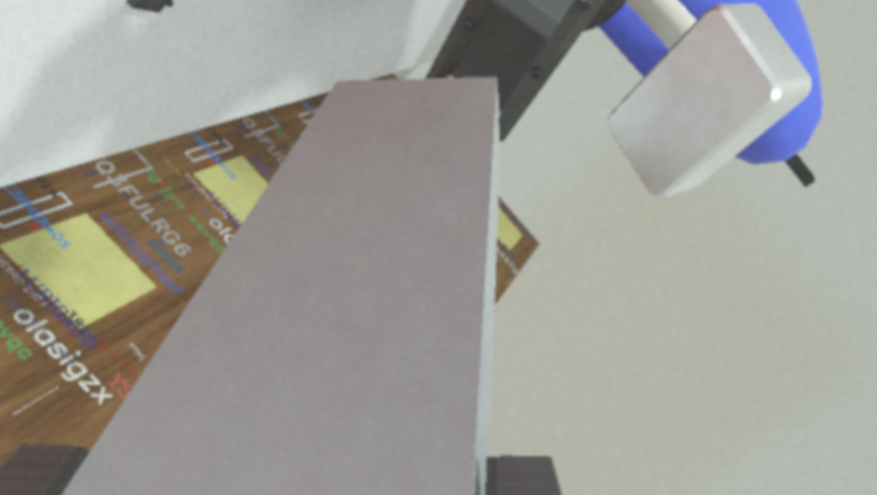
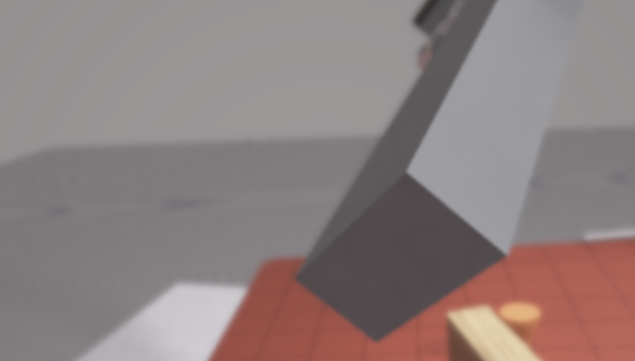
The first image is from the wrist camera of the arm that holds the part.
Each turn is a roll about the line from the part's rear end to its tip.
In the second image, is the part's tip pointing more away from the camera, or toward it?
Toward
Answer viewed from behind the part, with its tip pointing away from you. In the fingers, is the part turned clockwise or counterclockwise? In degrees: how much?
4° counterclockwise
